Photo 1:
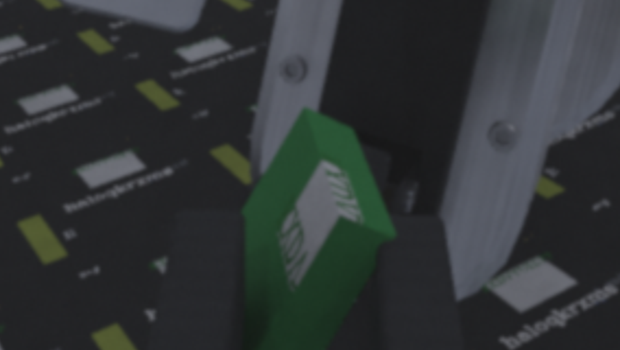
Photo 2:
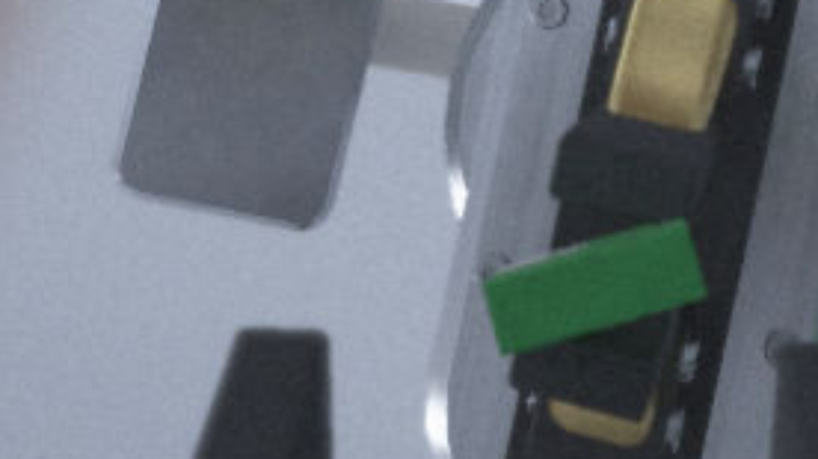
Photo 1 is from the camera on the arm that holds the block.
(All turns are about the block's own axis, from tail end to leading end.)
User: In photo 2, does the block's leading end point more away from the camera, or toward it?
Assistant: toward

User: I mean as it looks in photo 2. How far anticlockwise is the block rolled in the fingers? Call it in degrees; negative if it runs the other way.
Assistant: 29

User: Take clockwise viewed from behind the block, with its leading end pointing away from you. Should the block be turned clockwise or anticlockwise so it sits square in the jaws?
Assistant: anticlockwise
